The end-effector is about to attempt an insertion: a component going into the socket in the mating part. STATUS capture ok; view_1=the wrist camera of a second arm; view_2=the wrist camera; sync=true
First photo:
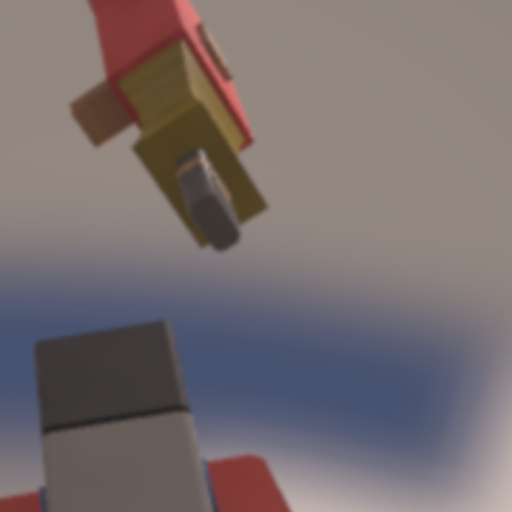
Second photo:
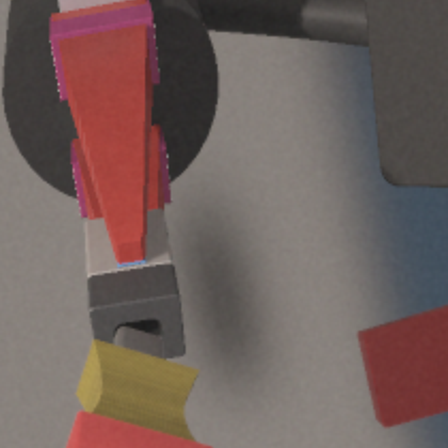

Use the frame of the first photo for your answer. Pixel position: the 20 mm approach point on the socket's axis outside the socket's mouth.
(97, 291)
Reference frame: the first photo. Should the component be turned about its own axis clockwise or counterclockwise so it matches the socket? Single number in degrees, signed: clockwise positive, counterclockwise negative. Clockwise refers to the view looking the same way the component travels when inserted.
-25
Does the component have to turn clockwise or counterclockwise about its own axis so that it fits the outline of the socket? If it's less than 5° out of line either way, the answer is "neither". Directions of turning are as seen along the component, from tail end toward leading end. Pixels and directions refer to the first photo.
counterclockwise
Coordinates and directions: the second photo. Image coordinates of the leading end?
(138, 340)
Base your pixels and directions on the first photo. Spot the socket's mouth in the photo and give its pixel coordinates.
(113, 397)
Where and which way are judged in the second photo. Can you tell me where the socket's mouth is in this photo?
(138, 333)
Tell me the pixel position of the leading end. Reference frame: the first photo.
(215, 224)
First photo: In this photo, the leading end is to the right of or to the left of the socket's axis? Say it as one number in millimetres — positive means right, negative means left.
16.0
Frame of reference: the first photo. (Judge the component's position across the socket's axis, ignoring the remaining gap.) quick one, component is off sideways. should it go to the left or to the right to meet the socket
to the left
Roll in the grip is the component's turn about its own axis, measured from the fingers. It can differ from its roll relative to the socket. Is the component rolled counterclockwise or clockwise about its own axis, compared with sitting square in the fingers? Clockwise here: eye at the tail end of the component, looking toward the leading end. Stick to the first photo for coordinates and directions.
clockwise
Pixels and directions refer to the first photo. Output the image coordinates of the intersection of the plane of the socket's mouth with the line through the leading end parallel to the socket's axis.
(257, 372)
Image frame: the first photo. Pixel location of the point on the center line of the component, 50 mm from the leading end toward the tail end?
(170, 73)
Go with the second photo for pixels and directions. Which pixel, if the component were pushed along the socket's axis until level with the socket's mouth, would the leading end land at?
(128, 261)
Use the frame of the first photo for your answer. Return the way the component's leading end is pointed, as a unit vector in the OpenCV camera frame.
[0.08, 0.65, -0.76]
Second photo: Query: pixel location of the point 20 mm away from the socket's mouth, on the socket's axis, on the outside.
(144, 386)
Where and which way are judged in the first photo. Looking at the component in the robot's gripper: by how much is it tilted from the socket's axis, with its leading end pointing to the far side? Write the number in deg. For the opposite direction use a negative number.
-5
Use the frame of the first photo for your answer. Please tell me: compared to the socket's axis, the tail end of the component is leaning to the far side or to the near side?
far side
